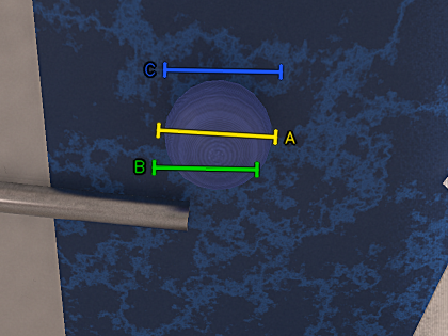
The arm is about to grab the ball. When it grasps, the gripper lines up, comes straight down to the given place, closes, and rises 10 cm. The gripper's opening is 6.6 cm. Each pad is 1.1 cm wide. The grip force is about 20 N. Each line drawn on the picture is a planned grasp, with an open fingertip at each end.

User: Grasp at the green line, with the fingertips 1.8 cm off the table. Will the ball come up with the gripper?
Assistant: No
